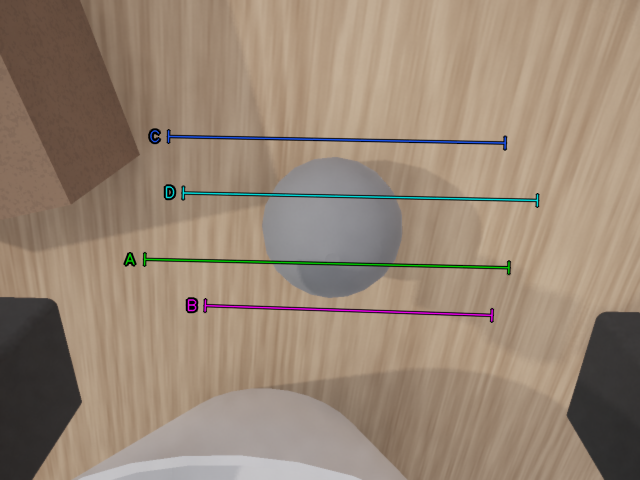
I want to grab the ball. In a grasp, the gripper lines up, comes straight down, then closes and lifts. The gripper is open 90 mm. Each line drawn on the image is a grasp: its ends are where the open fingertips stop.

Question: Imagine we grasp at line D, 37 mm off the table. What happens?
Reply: It slips out of the fingers as they lift.
